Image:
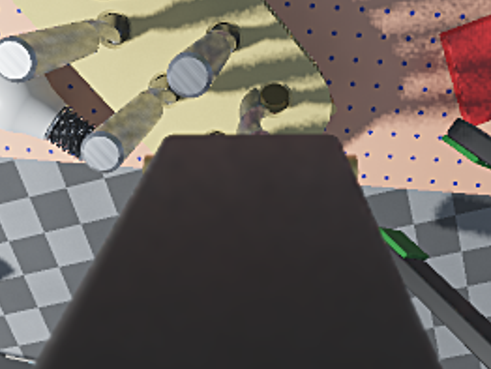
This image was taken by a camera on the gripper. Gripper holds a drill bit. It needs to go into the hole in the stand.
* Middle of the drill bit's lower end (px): (254, 101)
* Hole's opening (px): (274, 99)
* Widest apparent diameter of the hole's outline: 31 px
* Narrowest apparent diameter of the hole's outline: 30 px
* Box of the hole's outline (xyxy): [259, 84, 290, 114]
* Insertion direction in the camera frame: [0.05, -0.34, 0.94]
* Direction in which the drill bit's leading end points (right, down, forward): [0.02, -0.39, 0.92]

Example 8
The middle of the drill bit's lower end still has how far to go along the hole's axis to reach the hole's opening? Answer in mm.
Can't tell exactly when looking along the axis: about 0 to 6 mm. A side view would help.
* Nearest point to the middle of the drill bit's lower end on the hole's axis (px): (274, 101)
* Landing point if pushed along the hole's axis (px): (254, 100)

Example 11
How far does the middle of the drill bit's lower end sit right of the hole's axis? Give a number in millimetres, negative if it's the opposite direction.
-7.2

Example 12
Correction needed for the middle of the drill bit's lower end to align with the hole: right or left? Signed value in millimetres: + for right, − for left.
7.2

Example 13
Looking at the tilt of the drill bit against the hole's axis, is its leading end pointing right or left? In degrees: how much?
Left, 2 degrees

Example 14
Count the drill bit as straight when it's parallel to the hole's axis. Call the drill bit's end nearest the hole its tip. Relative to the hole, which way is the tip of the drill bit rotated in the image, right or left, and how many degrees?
Left, 2 degrees

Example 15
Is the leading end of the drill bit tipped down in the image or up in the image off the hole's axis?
Up

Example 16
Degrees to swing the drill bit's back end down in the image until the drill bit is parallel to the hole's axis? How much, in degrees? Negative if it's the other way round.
-3

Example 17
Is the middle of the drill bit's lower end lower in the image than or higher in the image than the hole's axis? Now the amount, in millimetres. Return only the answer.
Lower, 0.4 mm
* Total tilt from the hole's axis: 4 degrees
